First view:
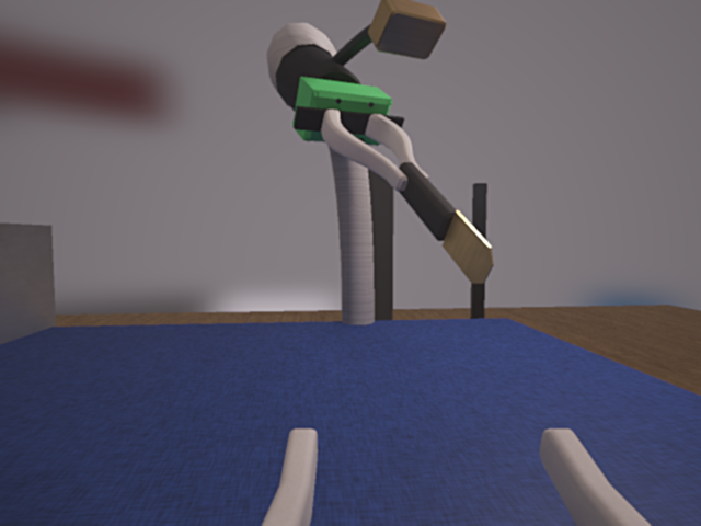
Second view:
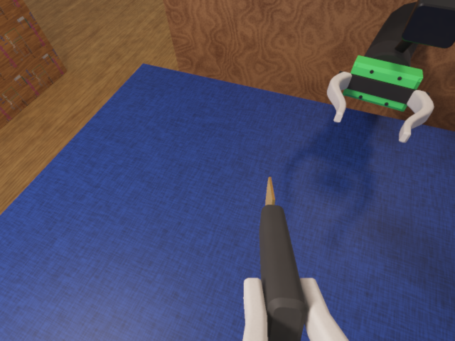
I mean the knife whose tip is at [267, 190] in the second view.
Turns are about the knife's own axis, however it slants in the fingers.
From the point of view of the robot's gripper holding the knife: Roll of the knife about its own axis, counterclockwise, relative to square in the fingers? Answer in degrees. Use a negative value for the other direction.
-3
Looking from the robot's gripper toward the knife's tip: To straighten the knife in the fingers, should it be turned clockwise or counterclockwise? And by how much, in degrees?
counterclockwise, 3°
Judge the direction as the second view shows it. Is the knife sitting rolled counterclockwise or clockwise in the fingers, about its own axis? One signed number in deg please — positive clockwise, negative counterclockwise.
3
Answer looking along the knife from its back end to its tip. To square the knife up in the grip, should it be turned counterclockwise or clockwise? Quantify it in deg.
counterclockwise, 3°
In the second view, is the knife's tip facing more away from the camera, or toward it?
away
